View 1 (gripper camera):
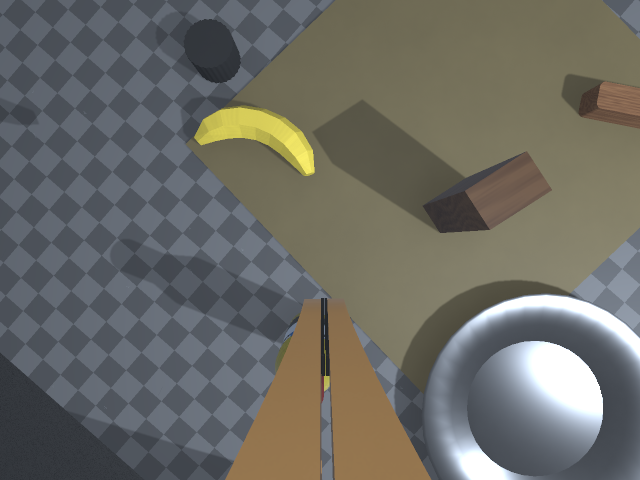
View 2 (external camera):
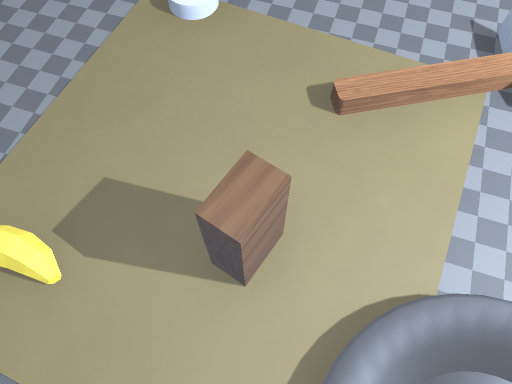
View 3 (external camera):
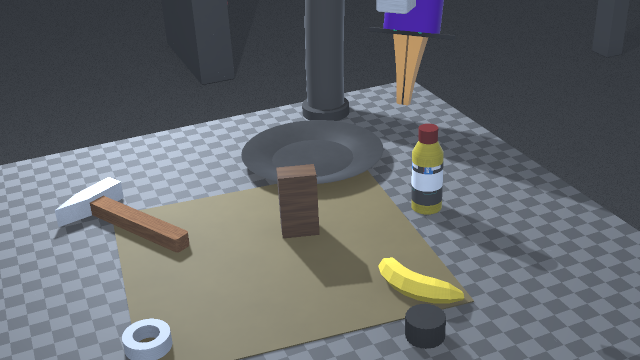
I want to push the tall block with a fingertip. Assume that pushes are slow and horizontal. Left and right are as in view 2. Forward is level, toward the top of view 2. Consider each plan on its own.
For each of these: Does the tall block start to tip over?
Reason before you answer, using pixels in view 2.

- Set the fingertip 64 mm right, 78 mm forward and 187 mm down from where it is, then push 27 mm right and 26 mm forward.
Center of mass: (246, 225)
Path: (200, 286) to (236, 254)
The push is 6 mm up, and the edge of the base is 28 mm past the center of mass.
Tipping takes table friction over about 4.7, and most tables have less.
Answer: No.

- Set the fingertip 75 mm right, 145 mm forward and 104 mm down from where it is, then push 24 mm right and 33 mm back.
Center of mass: (246, 225)
Path: (207, 154) to (241, 198)
The push is 89 mm up, and the edge of the base is 18 mm past the center of mass.
Tipping takes table friction over about 0.2, and most tables have more.
Answer: Yes.

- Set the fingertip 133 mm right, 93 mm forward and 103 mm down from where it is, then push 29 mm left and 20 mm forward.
Center of mass: (246, 225)
Path: (298, 225) to (251, 196)
The push is 90 mm up, and the edge of the base is 17 mm past the center of mass.
Tipping takes table friction over about 0.2, and most tables have more.
Answer: Yes.

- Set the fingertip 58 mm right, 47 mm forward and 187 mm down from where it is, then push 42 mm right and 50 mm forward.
Center of mass: (246, 225)
Path: (189, 328) to (247, 262)
The push is 5 mm up, and the edge of the base is 27 mm past the center of mass.
Tipping takes table friction over about 5.4, and most tables have less.
Answer: No.

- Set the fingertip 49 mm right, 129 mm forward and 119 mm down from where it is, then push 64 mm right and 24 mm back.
Center of mass: (246, 225)
Path: (170, 186) to (265, 218)
The push is 74 mm up, and the edge of the base is 19 mm past the center of mass.
Tipping takes table friction over about 0.3, and most tables have more.
Answer: Yes.

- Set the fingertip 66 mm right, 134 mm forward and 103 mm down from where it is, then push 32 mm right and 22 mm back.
Center of mass: (246, 225)
Path: (192, 167) to (241, 198)
The push is 90 mm up, and the edge of the base is 17 mm past the center of mass.
Tipping takes table friction over about 0.2, and most tables have more.
Answer: Yes.
